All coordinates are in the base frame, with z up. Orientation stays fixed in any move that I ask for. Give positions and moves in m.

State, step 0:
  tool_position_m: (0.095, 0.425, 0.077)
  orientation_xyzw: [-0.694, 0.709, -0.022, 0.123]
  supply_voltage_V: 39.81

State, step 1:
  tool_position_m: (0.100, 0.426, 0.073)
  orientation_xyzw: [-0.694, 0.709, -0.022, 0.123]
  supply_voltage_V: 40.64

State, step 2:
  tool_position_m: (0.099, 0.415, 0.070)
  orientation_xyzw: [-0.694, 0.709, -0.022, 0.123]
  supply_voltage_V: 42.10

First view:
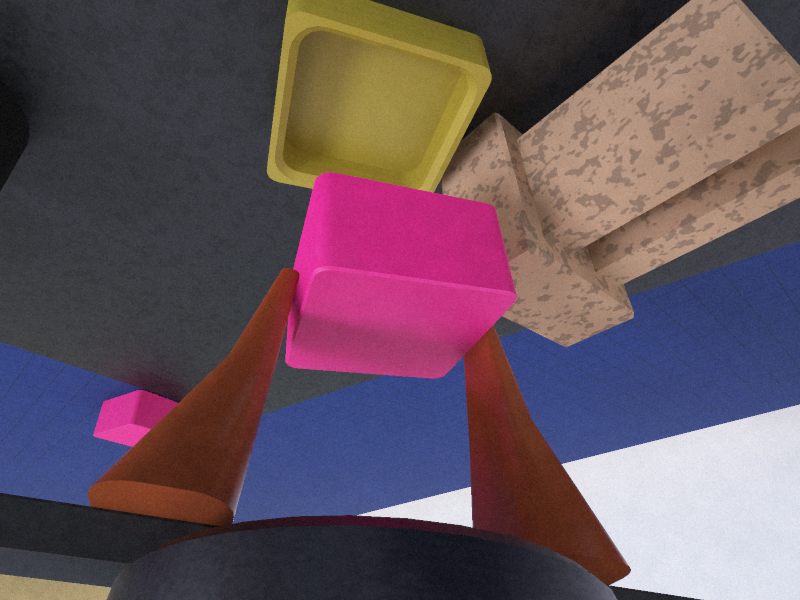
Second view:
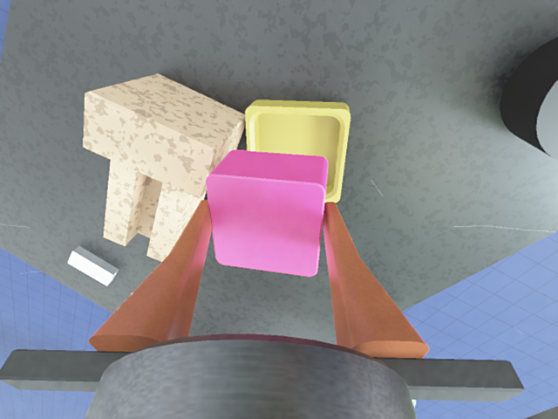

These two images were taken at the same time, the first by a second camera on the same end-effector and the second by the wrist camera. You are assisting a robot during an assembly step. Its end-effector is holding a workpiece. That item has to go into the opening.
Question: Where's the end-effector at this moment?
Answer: (0.099, 0.415, 0.070)
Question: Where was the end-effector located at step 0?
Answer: (0.095, 0.425, 0.077)
